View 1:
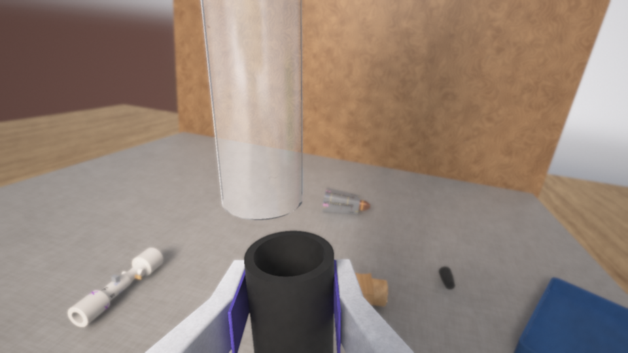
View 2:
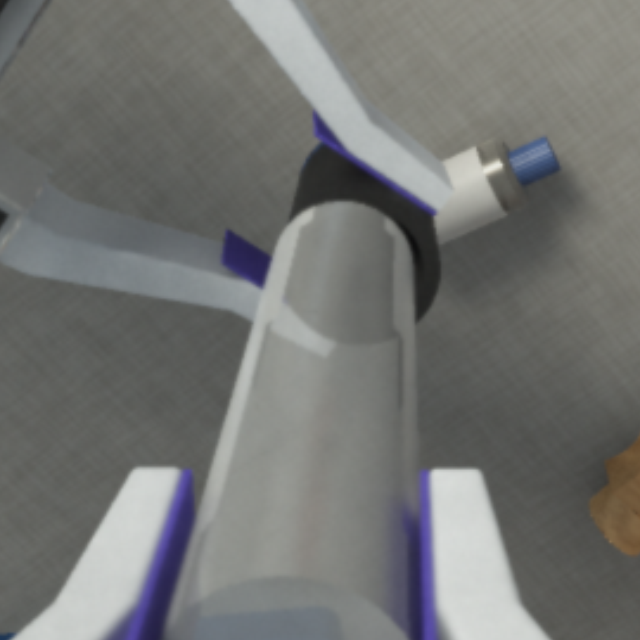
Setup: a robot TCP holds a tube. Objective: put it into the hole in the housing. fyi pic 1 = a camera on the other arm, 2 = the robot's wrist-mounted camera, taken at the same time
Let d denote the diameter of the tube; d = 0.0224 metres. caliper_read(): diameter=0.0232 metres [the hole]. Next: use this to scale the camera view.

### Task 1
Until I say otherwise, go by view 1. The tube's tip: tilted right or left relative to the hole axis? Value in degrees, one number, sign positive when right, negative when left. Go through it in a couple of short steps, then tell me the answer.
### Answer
Tip at (263,202)
30 mm back along its center line: (257,94)
If it were straight, that would be at (254,94)
The difference has a component of 2.8 px right
At about 4.08 px/mm, that's 2.8 / 4.08 = 0.7 mm
Its rear end leans asin(0.7 / 30) = 1° that way, so its tip points left
Answer: -1

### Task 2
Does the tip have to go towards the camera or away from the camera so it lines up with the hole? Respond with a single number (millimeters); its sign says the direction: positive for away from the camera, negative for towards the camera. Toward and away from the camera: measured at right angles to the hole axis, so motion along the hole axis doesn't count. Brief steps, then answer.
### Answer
View 1: tip at (263,202), hole at (289,253)
View 2: tip at (343,265), hole at (359,270)
Let g be the gap along the axis, d the offset away from view 1's camera, and s the offset to the right in view 1
s ≈ -6.8 mm
In view 1 it looks 14.5 mm out along the axis: 0.82 g + 0.57 d + 0.02 s = 14.5
In view 2 it looks -2.7 mm across the axis (right is positive): 0.91 d - 0.42 s = -2.7
Solving: g = 22.1 mm, d = -6.1 mm
Answer: 6.1

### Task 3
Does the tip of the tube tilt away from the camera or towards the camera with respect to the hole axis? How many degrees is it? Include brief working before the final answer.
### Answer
If it were straight, the tube would be seen about 65° from end-on
It's seen about 64° from end-on
Its rear end leans 65 - 64 = 1° towards the camera, so its tip points away from the camera
Answer: away, 1°

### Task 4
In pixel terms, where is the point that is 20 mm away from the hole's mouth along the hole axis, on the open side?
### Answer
(286,198)

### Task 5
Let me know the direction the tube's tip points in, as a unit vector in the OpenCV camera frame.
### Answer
[-0.01, 0.93, 0.36]

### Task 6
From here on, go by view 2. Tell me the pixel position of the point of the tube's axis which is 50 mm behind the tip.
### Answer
(324,414)

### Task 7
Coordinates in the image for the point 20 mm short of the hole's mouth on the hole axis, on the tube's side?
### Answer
(358,312)

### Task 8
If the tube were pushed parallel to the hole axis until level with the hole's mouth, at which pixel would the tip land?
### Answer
(346,223)

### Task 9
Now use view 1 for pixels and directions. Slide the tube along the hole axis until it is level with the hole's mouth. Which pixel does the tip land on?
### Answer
(268,267)

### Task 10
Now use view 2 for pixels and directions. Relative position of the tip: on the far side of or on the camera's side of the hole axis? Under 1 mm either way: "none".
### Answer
camera's side
